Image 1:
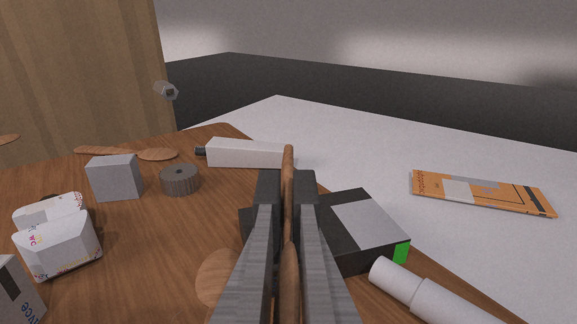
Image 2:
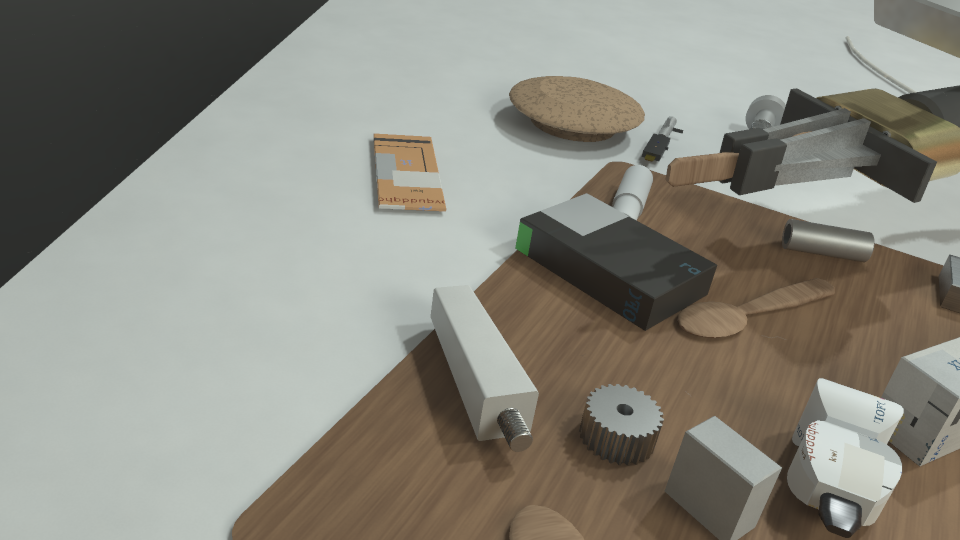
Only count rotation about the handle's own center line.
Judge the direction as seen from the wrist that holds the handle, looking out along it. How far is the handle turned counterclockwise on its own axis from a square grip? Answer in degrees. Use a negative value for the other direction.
-8
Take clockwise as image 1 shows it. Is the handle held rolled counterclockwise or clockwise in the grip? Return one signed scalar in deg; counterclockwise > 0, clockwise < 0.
-8
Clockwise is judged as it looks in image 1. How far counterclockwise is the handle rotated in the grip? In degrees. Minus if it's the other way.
-8
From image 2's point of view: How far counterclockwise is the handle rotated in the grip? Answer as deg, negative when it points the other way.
8
